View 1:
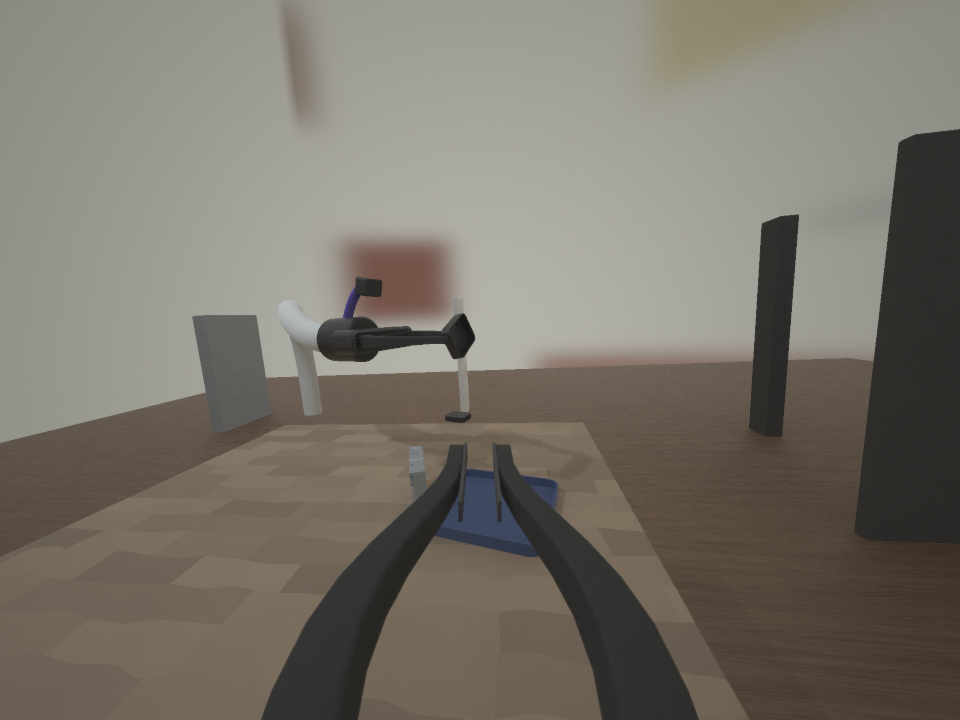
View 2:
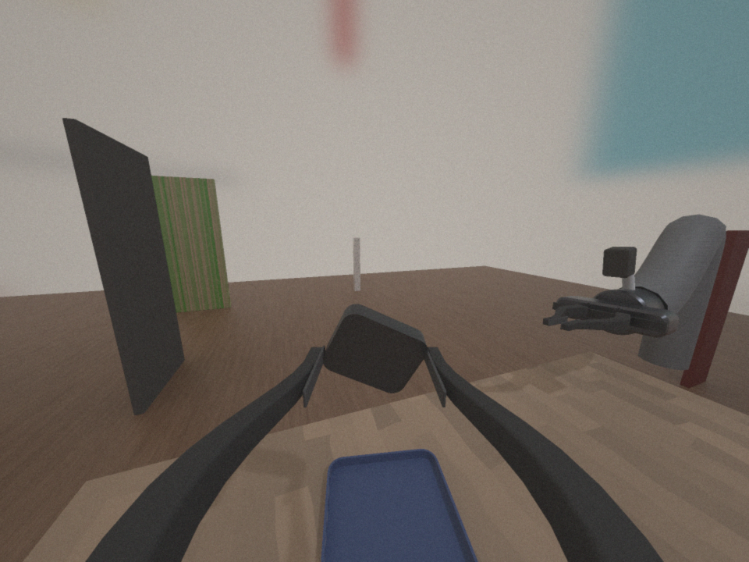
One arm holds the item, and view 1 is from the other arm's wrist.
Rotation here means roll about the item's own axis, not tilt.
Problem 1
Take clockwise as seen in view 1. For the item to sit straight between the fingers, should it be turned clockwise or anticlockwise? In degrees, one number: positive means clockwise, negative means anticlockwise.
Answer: +26
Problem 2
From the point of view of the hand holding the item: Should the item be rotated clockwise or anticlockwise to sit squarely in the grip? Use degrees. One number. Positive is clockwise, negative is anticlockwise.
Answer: -26
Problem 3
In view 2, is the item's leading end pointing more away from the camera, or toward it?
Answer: Away
